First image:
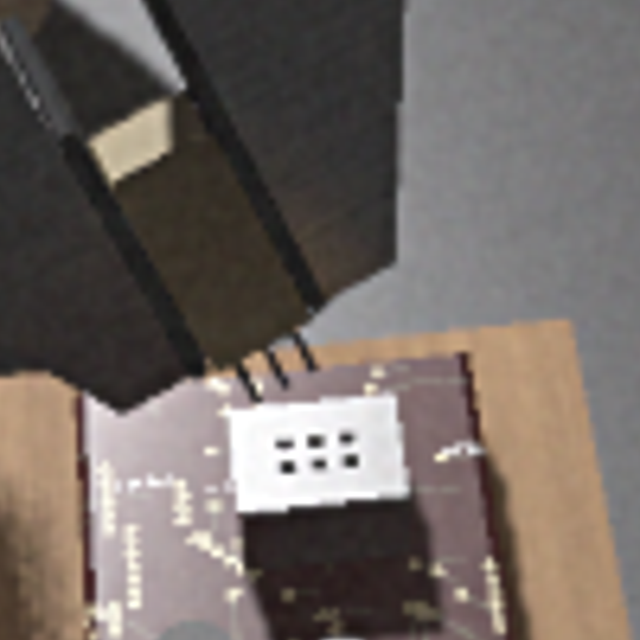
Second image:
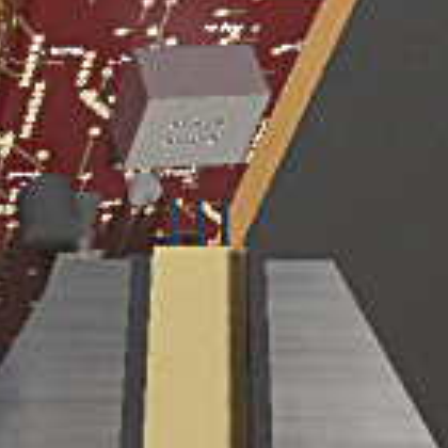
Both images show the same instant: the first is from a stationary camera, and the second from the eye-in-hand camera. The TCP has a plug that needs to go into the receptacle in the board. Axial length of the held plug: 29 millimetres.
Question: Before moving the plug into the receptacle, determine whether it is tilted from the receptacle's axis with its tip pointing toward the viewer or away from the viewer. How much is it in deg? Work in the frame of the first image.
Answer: 1° away
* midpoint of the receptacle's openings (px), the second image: [196, 132]
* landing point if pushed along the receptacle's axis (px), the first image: [286, 458]
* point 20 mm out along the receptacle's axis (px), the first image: [305, 274]
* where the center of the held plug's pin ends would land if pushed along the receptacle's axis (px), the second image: [173, 135]

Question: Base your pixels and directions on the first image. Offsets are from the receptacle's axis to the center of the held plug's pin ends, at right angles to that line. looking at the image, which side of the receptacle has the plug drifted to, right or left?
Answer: left
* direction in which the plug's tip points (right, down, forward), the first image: [0.31, 0.73, 0.61]
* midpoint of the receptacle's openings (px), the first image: [317, 452]

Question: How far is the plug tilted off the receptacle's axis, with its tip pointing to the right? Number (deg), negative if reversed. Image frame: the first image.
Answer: 17

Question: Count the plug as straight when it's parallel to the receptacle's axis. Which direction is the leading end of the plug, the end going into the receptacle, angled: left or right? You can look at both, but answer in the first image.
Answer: right
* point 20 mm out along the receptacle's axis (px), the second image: [256, 300]
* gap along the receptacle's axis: 9.6 mm
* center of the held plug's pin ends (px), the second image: [199, 212]

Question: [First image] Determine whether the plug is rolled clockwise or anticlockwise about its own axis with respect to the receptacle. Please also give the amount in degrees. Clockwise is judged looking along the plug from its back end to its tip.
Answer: 15° anticlockwise

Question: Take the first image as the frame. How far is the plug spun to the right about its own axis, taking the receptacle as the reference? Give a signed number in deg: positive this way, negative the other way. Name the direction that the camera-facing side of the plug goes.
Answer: 15
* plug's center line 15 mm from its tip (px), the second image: [197, 350]
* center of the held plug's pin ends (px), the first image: [280, 375]

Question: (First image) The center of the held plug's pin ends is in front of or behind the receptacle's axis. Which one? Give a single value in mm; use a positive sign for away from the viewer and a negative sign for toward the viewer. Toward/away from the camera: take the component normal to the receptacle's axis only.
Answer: -0.4
